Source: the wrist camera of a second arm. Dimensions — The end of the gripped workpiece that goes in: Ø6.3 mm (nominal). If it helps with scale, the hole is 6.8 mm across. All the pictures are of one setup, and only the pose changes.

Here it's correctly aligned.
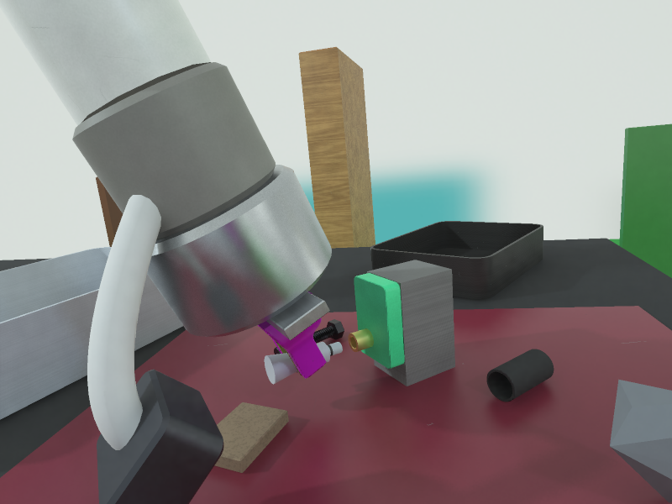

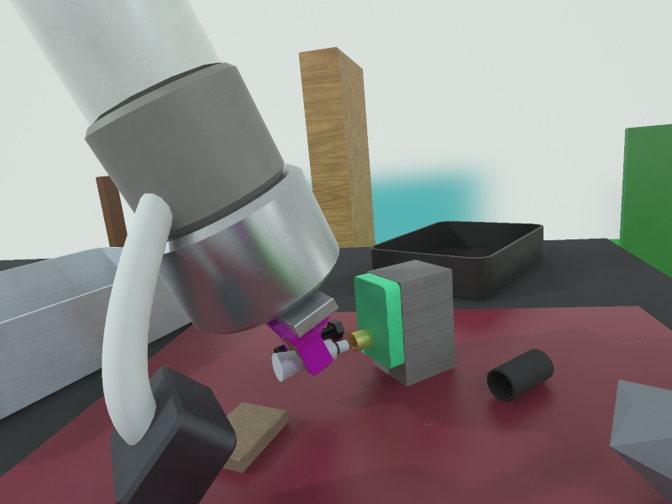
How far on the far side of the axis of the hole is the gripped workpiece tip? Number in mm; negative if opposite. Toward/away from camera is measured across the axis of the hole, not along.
0.1

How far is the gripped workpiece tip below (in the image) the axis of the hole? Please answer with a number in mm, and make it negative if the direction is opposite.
0.0

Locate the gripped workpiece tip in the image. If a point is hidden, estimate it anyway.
(346, 344)

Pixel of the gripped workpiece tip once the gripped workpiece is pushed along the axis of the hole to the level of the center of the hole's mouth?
(353, 342)

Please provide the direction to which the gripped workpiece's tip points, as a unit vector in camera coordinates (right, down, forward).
[0.87, -0.18, 0.46]

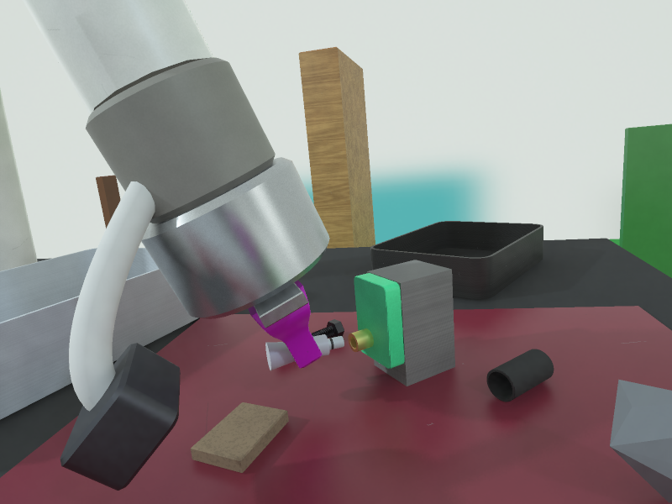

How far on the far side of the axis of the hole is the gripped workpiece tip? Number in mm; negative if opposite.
-1.5

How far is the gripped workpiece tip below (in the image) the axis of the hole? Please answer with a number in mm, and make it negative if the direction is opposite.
-2.5

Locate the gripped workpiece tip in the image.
(342, 341)

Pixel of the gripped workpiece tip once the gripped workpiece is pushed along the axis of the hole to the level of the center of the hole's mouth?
(352, 338)

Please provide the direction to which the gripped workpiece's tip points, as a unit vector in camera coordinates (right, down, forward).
[0.95, -0.13, 0.29]
